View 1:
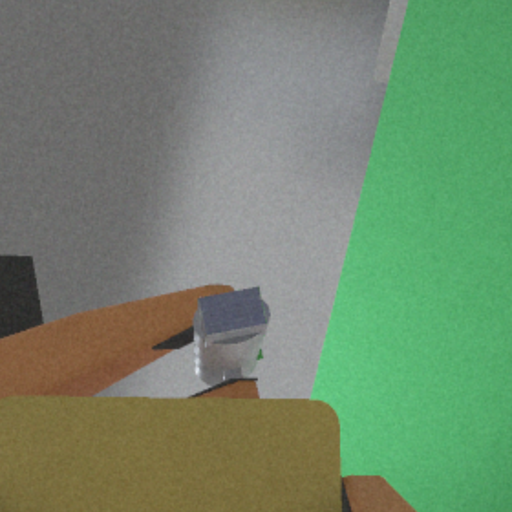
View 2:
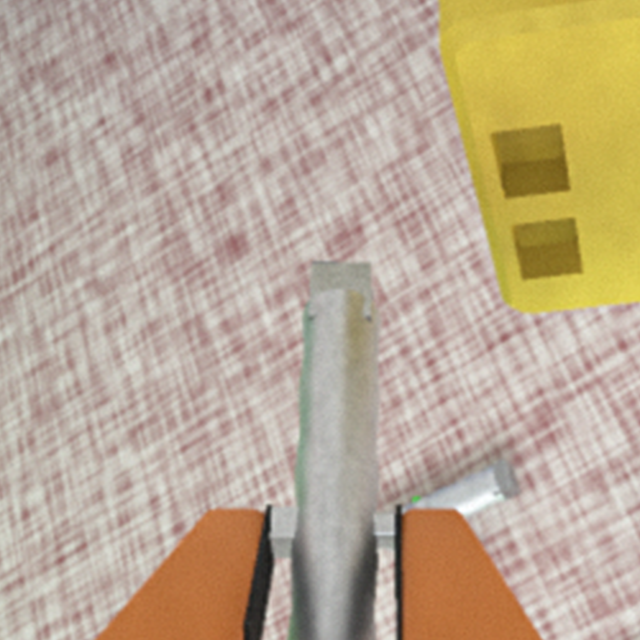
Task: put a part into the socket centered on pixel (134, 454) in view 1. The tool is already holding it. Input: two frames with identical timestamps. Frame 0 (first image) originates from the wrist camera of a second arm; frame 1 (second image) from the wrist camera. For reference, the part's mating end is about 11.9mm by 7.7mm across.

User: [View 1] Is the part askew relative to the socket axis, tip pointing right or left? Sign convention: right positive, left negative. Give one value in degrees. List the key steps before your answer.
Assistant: Tip at (232, 310)
50 mm back along its center line: (226, 363)
If it were straight, that would be at (226, 364)
The difference has a component of 0.0 px right
At about 4.17 px/mm, that's 0.0 / 4.17 = 0.0 mm
Its rear end leans asin(0.0 / 50) = 0° that way
Final answer: 0
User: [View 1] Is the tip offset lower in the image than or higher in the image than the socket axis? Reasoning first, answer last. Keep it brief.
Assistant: Tip at (232, 310), socket at (134, 454)
Gap along the axis ≈ 2.3 mm
Pushed straight in, it lands at (232, 307)
Its miss has a component of 147.8 px up in the image
Scale that way ≈ 5.46 px/mm
Offset = 147.8 / 5.46 = 27.1 mm
Final answer: Higher
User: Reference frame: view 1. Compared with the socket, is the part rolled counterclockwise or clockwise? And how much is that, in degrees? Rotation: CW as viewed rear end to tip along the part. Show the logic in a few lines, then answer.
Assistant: Across its tip, its midline runs from (202, 316) to (262, 304)
Matched to the socket, that would run from (202, 310) to (262, 311)
So it's rolled about 12° clockwise
Final answer: Clockwise, 12°
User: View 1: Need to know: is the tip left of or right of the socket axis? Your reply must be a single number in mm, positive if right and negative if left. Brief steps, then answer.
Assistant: Tip at (232, 310), socket at (134, 454)
Gap along the axis ≈ 2.3 mm
Pushed straight in, it lands at (232, 307)
Its miss has a component of 97.3 px right
Scale that way ≈ 5.55 px/mm
Offset = 97.3 / 5.55 = 17.5 mm
Final answer: +17.5
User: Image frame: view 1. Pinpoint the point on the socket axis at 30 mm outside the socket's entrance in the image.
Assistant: (144, 469)
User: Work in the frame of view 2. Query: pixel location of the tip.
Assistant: (342, 286)
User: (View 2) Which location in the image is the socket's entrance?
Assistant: (531, 162)
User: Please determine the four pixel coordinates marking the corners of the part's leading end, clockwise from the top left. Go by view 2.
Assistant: (312, 261), (369, 261), (370, 310), (317, 310)
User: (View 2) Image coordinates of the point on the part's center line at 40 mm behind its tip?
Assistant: (334, 574)
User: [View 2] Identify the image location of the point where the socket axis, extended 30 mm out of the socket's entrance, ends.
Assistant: (547, 381)
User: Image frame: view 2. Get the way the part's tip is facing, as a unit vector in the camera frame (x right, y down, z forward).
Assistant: [-0.02, -0.84, 0.54]
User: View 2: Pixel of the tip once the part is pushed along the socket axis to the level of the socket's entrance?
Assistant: (343, 272)
